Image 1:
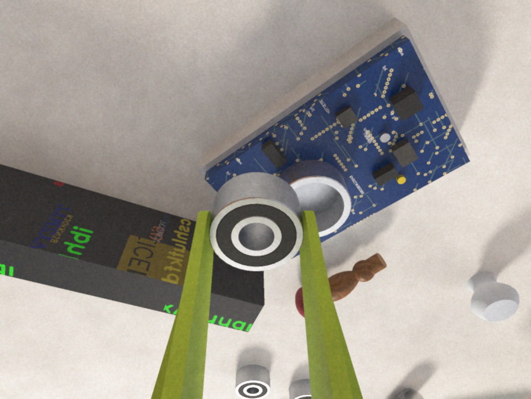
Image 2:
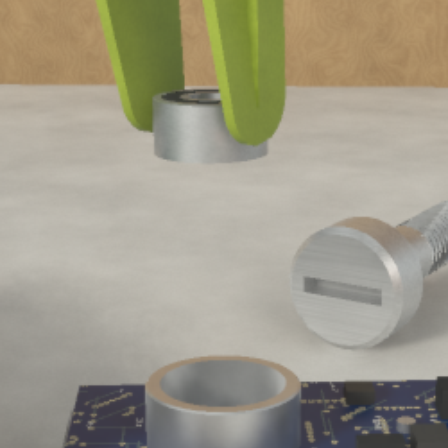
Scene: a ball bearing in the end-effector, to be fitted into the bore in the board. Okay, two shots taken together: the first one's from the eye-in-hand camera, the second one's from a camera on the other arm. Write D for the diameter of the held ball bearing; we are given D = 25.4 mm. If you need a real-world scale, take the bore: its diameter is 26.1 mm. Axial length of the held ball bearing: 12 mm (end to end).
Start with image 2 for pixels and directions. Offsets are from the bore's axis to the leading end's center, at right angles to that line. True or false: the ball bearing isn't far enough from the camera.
False
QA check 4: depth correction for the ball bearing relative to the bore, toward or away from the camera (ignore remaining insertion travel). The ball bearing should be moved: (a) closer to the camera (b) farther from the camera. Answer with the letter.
a
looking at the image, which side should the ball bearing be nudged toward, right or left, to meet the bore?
right
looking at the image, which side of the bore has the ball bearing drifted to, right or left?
left
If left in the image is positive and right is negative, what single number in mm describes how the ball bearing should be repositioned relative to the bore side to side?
-2.0 mm
